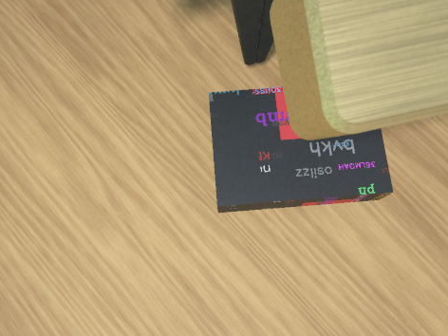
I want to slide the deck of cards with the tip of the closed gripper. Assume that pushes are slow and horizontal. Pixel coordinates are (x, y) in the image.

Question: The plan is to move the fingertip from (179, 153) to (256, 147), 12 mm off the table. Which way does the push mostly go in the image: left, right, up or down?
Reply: right

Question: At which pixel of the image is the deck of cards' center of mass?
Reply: (294, 146)

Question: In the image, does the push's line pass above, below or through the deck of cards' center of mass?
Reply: Through it

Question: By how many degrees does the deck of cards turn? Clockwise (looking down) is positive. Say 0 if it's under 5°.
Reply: 0
